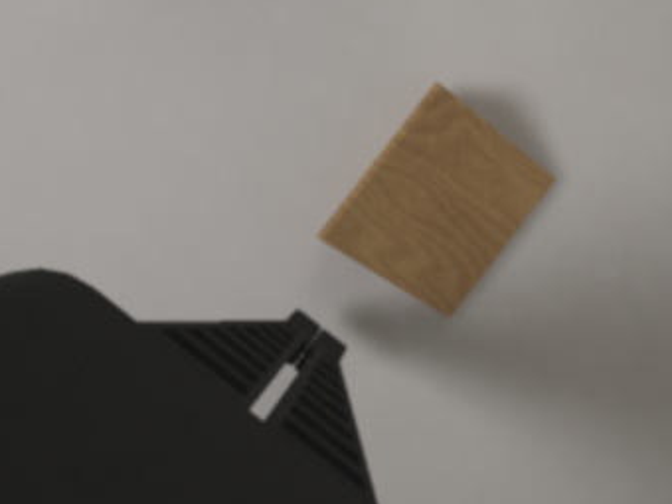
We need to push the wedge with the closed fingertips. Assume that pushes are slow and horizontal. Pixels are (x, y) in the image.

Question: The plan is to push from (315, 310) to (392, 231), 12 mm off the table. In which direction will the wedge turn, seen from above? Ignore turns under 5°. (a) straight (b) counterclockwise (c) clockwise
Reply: a
